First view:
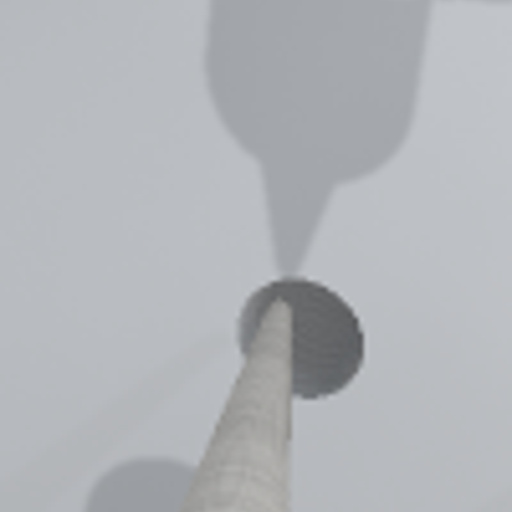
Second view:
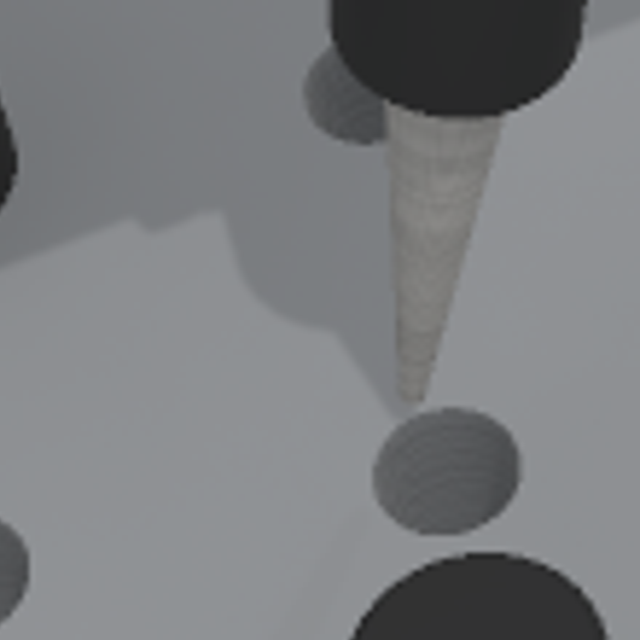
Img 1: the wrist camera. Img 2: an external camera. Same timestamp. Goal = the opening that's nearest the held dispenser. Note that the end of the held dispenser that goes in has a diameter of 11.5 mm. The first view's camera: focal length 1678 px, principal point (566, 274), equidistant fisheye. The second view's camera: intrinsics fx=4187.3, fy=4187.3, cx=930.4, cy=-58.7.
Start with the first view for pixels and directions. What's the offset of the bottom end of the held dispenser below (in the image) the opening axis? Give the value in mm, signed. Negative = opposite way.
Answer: -5.5
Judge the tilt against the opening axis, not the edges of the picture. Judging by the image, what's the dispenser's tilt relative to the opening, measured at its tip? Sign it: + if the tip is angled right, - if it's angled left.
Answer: -10°
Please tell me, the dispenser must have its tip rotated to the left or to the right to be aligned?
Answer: To the right.
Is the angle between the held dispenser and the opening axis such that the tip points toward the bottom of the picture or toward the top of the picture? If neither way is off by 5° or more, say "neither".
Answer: neither
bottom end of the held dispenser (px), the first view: (279, 311)
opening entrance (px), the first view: (300, 339)
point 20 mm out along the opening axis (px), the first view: (240, 433)
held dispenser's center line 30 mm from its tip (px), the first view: (243, 482)
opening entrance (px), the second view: (446, 471)
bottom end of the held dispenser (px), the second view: (412, 394)
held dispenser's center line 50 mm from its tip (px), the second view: (453, 40)
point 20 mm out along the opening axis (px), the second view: (419, 349)
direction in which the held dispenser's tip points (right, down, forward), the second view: [-0.16, 0.64, 0.75]
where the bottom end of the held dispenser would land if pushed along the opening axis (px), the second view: (419, 426)
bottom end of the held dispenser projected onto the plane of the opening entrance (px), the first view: (295, 289)
